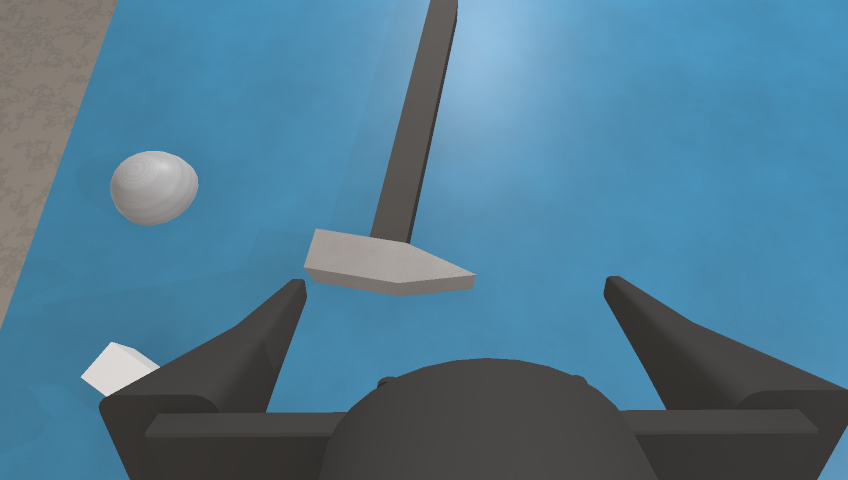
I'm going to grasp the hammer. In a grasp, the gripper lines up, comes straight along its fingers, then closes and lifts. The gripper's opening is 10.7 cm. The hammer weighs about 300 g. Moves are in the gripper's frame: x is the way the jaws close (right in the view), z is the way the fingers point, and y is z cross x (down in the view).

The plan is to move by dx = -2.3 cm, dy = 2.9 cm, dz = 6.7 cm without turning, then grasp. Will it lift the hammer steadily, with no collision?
Yes.
